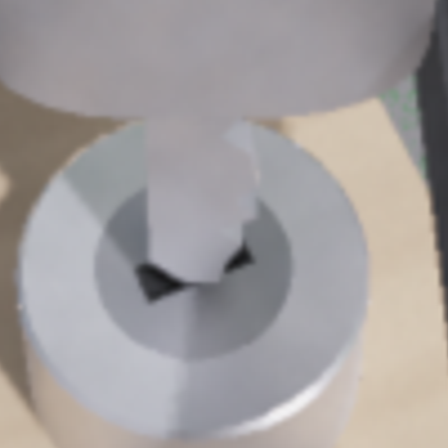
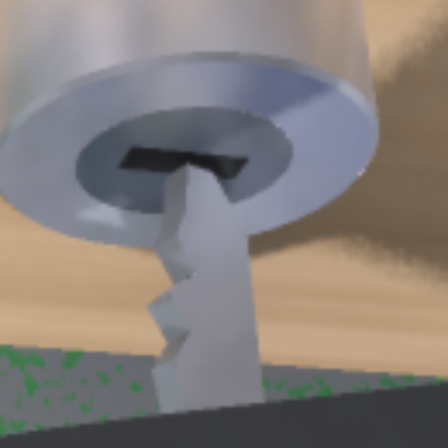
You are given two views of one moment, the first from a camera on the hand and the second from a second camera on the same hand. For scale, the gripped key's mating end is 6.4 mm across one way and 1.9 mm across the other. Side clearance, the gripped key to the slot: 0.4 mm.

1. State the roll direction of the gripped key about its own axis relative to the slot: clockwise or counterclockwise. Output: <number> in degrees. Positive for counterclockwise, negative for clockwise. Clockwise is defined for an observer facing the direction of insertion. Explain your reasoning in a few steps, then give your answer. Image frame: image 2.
Across its tip, its midline runs from [177, 182] to [200, 168]
Matched to the slot, that would run from [182, 183] to [194, 167]
So it's rolled about 23° clockwise
Answer: -23
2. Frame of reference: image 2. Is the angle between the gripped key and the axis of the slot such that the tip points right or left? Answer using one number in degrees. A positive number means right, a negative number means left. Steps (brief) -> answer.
Tip at [188, 175]
10 mm back along its center line: [203, 336]
If it were straight, that would be at [203, 336]
The difference has a component of 0.0 px left
At about 18.55 px/mm, that's 0.0 / 18.55 = 0.0 mm
Its tail end leans asin(0.0 / 10) = 0° that way
Answer: 0
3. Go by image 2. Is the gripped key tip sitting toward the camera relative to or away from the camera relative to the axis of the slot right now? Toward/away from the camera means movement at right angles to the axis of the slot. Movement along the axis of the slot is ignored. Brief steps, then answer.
Image 2: tip at [188, 175], slot at [183, 162]
Image 1: tip at [203, 268], slot at [193, 265]
Let g be the gap along the axis, d the offset away from image 2's camera, and s the offset to the right in image 2
s ≈ 0.2 mm
In image 2 it looks 0.7 mm out along the axis: 0.88 g + 0.48 d = 0.7
In image 1 it looks 0.6 mm across the axis (right is positive): -0.71 d - 0.71 s = 0.6
Solving: g = 1.4 mm, d = -1.0 mm
Answer: toward
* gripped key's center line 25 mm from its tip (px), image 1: [203, 56]
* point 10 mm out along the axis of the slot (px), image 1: [192, 188]
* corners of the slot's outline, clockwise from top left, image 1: [132, 268], [238, 227], [254, 262], [148, 304]
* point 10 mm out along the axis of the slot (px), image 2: [198, 321]
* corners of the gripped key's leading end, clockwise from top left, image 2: [164, 177], [187, 163], [212, 173], [189, 186]
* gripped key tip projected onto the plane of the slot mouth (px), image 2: [186, 153]
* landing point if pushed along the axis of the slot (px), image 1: [203, 279]
